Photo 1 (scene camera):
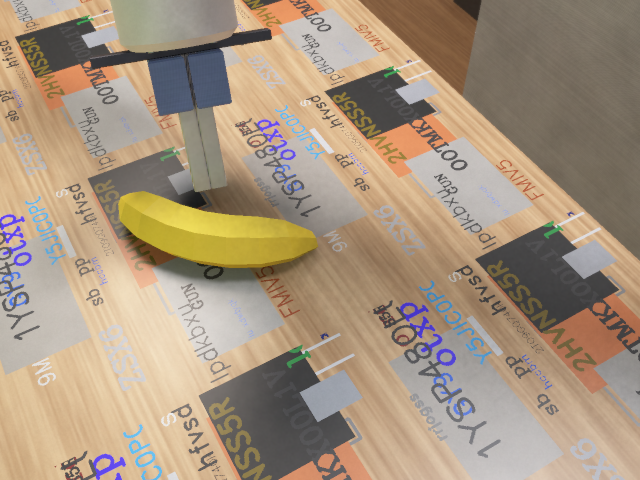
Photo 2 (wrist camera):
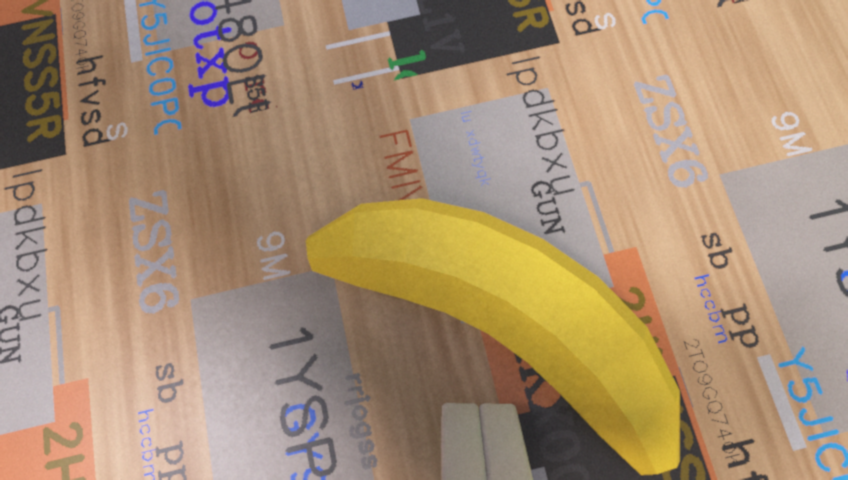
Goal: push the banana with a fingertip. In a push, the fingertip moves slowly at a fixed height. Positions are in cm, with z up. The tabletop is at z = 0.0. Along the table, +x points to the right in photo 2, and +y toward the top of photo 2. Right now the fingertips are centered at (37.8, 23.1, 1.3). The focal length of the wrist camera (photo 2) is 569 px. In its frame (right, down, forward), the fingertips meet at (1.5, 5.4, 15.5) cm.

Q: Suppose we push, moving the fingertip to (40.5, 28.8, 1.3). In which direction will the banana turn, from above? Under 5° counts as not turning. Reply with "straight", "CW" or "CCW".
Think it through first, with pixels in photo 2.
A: The push goes from (478, 436) to (563, 235).
In photo 2, it goes mostly up.
The center of mass is at (507, 300).
The push's line passes right of the center of mass.
Pushing up, right of the center of mass, turns it counterclockwise.
Answer: CCW
